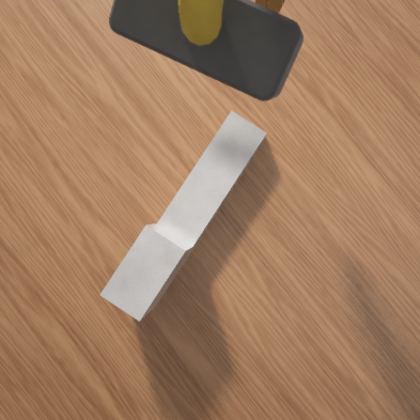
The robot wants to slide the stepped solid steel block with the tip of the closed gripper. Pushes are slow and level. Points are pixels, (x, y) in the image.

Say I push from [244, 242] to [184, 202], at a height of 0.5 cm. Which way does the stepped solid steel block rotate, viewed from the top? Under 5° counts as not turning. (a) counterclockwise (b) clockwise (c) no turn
a
